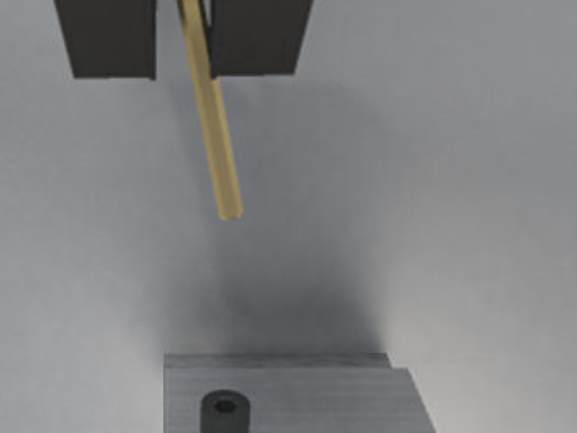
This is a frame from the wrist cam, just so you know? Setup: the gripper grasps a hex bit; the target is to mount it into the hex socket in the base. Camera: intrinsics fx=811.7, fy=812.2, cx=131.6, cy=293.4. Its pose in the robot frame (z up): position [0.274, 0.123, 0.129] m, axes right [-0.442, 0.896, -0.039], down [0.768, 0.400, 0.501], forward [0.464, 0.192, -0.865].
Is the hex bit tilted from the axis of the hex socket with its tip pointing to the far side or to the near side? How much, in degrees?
9° to the near side
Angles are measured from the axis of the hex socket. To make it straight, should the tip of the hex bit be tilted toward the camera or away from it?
The tip should be tilted 9° away from the camera.
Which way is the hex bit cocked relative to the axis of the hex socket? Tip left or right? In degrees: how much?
12° right
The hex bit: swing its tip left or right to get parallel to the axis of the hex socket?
left
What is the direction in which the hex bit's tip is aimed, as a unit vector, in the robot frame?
[0.76, 0.63, 0.18]
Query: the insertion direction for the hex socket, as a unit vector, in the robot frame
[0.88, 0.47, 0.00]
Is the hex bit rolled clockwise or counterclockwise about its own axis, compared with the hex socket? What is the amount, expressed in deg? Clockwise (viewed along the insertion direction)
Hard to tell from this view: probably between 19° clockwise and 11° counterclockwise. A closer look or another angle would help.
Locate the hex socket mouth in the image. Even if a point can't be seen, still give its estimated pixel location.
(225, 404)
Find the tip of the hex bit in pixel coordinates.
(231, 216)
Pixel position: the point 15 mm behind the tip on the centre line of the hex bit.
(209, 103)
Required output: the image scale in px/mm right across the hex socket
6.7
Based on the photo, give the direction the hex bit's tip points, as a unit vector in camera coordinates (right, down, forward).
[0.22, 0.92, 0.32]
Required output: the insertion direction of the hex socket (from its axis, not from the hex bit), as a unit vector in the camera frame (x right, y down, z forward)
[0.03, 0.87, 0.50]
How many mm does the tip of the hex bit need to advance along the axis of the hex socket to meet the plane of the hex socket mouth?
31.0 mm
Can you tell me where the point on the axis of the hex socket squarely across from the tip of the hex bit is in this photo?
(231, 216)
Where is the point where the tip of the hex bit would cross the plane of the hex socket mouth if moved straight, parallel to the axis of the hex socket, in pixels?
(225, 404)
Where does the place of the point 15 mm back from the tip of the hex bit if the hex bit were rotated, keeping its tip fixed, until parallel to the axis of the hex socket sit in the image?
(235, 104)
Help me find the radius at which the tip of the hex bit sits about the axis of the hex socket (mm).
0.0
